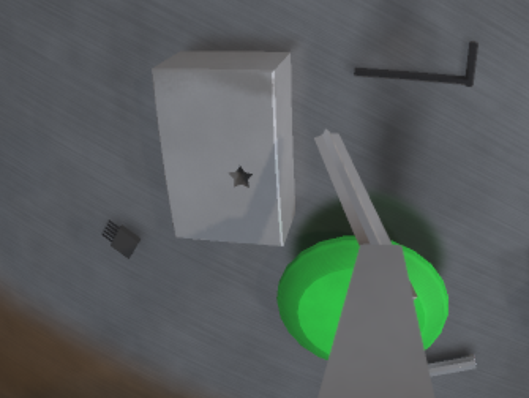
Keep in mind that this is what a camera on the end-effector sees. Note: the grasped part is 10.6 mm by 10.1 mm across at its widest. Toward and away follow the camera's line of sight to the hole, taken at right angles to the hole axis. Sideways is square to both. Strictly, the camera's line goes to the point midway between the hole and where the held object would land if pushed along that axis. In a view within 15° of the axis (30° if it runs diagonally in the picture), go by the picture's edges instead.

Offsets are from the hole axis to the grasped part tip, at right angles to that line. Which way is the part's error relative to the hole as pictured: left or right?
Right
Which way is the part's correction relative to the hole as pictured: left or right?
Left
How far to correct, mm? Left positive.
26.3 mm
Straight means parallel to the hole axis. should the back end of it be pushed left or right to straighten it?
left
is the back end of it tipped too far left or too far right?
right
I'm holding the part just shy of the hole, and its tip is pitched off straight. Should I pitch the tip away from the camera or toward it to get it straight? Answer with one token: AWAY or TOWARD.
AWAY
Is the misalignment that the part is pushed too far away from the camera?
No
